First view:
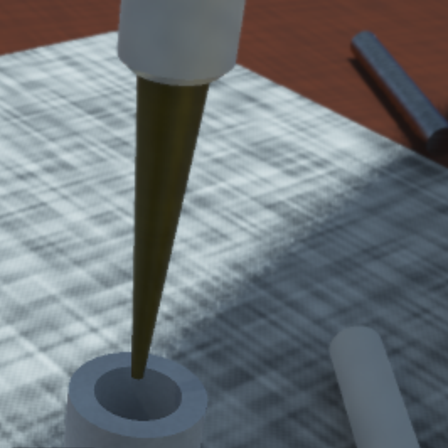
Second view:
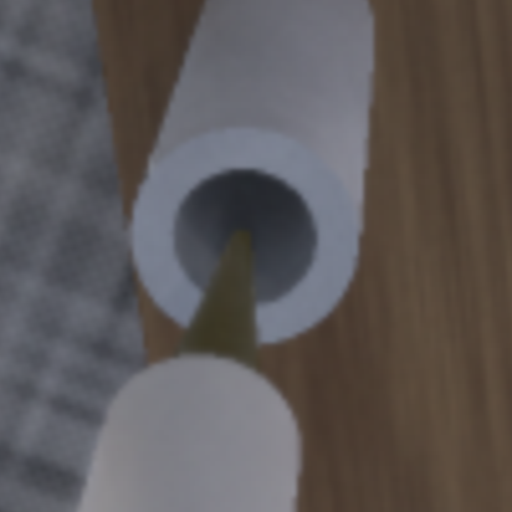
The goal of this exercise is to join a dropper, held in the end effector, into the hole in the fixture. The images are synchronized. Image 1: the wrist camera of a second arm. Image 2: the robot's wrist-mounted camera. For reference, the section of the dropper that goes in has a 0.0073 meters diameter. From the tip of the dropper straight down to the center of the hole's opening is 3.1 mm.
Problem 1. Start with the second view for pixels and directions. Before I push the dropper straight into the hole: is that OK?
Yes. It's lined up and straight, so slide it straight in.
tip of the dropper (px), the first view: (137, 375)
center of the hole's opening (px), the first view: (138, 392)
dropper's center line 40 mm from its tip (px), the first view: (179, 32)
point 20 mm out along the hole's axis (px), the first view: (156, 243)
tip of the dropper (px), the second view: (241, 239)
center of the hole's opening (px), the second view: (244, 238)
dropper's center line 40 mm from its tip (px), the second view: (197, 464)
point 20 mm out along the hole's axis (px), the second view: (224, 334)
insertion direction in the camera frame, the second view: [0.01, -0.39, 0.92]
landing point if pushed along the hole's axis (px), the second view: (243, 225)
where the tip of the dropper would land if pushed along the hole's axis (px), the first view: (134, 397)
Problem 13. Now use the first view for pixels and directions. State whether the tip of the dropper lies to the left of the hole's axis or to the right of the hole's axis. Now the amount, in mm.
left, 0.3 mm
